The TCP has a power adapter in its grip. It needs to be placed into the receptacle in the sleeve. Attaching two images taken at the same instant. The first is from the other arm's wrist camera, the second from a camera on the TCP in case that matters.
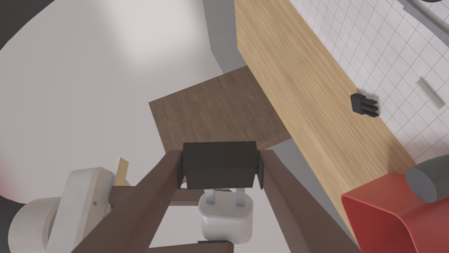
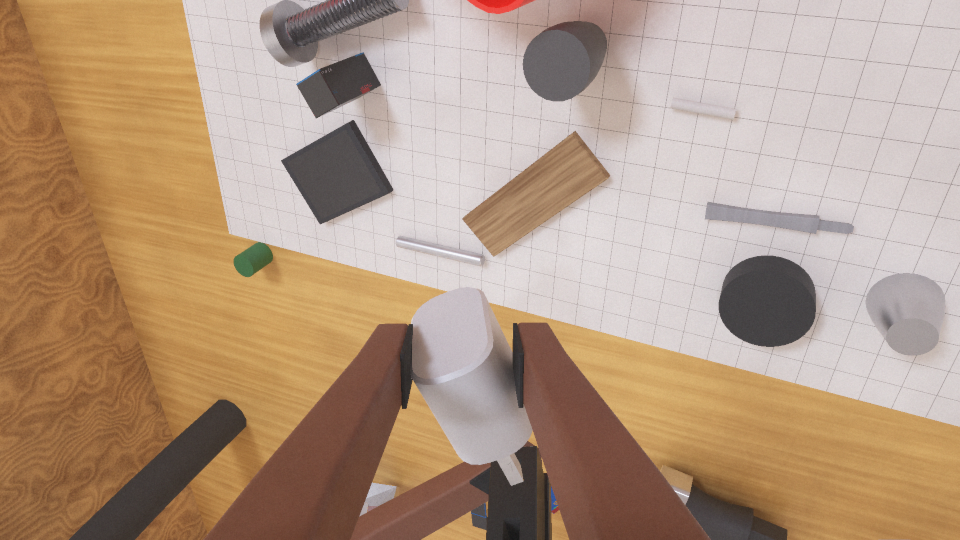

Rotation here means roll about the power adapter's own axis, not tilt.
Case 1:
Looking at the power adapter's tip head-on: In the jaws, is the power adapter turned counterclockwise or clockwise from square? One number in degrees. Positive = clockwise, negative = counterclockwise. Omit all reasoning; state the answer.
4
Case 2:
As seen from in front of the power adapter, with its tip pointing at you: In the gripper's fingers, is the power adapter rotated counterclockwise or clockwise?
Clockwise
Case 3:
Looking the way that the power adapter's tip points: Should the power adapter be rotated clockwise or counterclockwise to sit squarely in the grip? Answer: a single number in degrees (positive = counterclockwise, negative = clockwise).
-4
